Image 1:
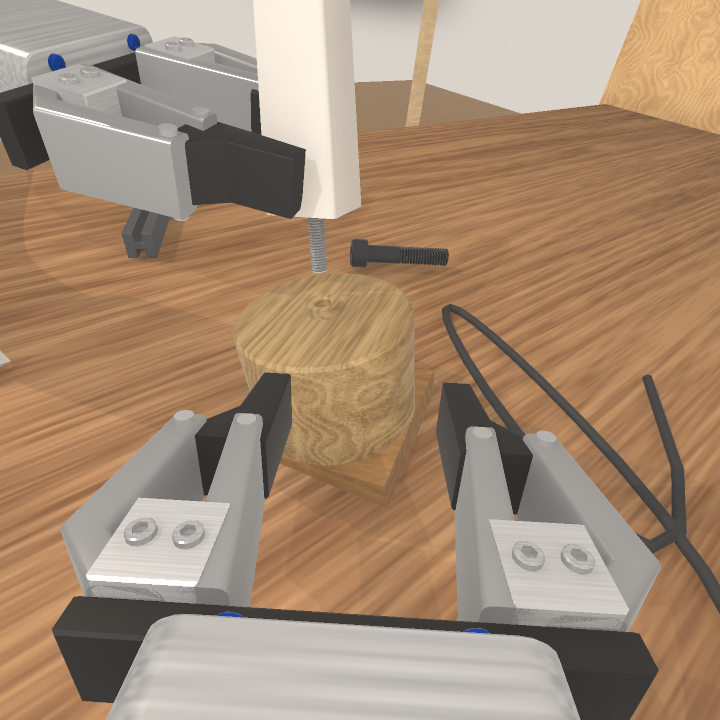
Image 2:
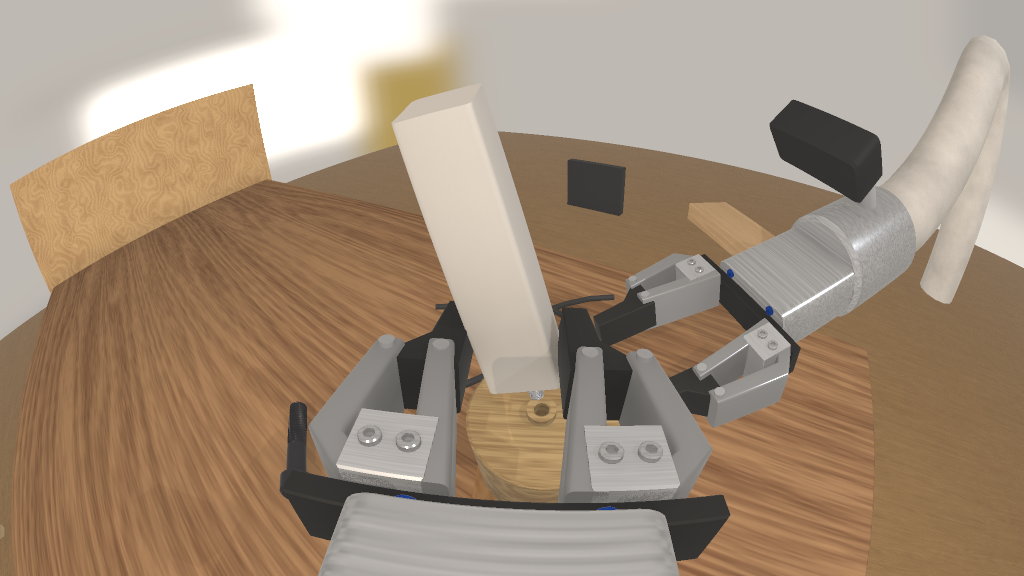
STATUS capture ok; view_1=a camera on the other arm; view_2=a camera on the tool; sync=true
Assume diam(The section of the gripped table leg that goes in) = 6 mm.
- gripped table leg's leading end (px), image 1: (319, 270)
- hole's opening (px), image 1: (322, 301)
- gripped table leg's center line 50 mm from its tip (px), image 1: (309, 113)
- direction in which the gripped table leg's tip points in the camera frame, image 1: [0.01, 0.88, 0.48]
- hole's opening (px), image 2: (541, 408)
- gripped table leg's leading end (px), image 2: (537, 394)
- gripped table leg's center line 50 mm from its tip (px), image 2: (507, 306)
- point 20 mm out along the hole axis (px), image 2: (541, 382)
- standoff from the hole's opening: 12.0 mm
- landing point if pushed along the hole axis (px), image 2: (537, 409)
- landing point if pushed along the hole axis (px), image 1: (323, 299)
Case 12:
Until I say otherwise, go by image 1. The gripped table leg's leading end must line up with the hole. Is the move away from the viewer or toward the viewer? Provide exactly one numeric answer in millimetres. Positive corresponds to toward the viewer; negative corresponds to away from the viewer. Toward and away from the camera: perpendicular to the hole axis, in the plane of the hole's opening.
1.6
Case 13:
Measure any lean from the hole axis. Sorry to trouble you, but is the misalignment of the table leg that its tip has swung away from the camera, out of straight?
No
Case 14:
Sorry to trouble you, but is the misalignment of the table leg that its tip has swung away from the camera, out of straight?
No
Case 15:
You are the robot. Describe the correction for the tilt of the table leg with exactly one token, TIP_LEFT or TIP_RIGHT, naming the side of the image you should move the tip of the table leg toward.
TIP_RIGHT
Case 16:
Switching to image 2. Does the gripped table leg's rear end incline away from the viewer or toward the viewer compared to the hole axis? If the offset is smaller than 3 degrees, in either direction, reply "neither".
neither
